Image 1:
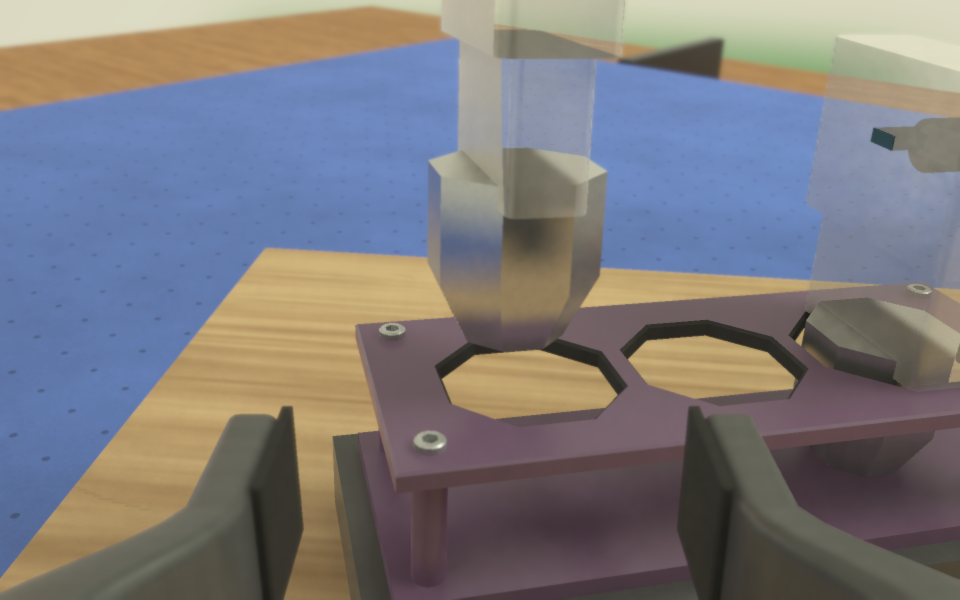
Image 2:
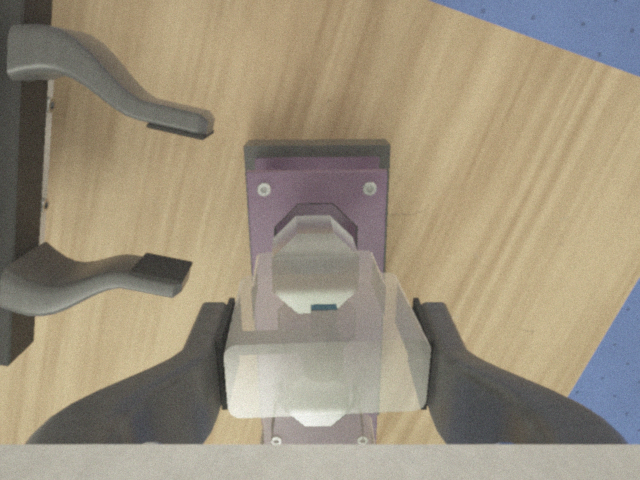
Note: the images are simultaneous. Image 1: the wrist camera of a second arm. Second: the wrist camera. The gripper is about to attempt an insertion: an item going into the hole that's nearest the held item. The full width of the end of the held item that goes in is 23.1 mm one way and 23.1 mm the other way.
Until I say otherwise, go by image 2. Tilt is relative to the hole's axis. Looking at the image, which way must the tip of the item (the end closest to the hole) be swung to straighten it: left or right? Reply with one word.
right
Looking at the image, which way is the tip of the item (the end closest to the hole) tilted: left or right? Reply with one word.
left
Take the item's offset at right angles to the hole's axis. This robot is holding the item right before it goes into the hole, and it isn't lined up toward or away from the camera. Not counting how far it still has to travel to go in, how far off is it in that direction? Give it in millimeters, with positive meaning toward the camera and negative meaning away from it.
+3.8 mm
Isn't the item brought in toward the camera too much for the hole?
Yes
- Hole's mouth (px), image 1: x=529, y=375
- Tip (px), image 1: x=510, y=330
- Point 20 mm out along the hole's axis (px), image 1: x=537, y=254
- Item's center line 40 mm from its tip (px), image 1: x=521, y=52
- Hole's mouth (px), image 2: x=315, y=243
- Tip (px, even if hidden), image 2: x=311, y=241
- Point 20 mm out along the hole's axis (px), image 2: x=315, y=267
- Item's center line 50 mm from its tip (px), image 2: x=321, y=323
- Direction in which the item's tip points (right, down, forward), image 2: [-0.06, -0.35, 0.93]
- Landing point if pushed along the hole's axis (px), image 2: x=312, y=232
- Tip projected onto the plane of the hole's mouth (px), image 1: x=507, y=382
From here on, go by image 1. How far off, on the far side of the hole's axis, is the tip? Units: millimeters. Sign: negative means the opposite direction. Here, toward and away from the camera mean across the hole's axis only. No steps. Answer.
-2.4
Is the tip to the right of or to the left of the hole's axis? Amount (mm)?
Left, 3.4 mm
